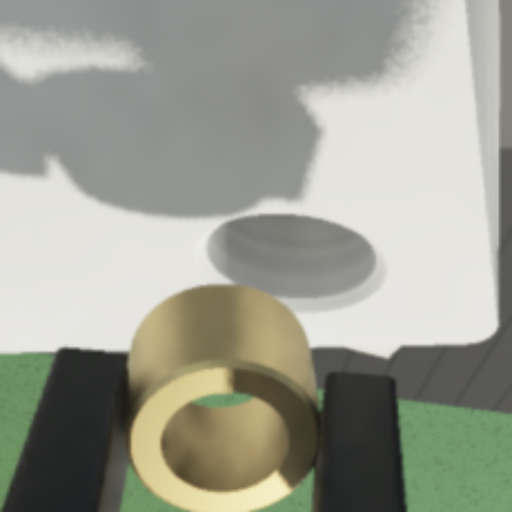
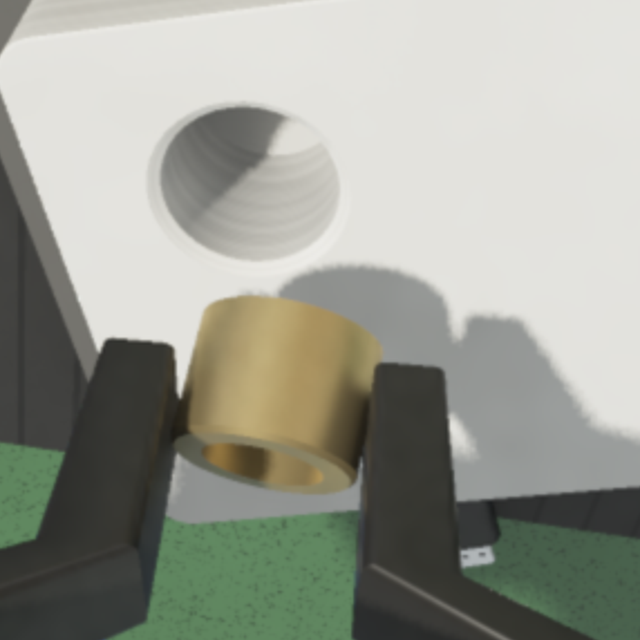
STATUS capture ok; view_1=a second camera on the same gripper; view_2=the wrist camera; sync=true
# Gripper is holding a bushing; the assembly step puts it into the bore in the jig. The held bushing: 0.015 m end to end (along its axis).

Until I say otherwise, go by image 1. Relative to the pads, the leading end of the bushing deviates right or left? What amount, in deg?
7 degrees left
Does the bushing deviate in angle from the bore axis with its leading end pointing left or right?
Left
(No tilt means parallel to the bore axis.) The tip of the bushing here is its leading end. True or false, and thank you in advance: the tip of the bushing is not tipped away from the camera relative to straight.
False
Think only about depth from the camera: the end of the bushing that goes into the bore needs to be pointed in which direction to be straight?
Toward the camera
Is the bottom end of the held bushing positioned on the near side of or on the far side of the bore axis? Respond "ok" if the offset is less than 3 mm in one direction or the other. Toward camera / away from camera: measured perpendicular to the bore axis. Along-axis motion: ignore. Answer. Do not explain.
Near side
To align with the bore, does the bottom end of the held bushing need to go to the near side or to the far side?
Far side
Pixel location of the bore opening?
(290, 266)
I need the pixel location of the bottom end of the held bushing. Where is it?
(220, 360)
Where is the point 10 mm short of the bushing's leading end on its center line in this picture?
(223, 415)
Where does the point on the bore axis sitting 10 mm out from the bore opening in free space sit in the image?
(283, 339)
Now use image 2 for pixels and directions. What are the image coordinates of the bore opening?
(248, 193)
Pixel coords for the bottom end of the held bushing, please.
(292, 337)
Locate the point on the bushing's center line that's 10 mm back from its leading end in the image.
(272, 423)
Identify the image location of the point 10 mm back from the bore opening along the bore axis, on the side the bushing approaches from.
(239, 243)
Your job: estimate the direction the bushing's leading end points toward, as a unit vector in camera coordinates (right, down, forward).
[0.19, -0.92, 0.35]
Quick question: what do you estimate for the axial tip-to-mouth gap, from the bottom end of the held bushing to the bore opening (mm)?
16.8
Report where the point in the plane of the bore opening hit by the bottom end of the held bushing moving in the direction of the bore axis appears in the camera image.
(304, 248)
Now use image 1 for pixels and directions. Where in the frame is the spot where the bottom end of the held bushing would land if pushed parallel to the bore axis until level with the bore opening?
(235, 231)
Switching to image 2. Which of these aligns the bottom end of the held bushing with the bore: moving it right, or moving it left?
Left
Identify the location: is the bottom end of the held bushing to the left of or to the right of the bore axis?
Right
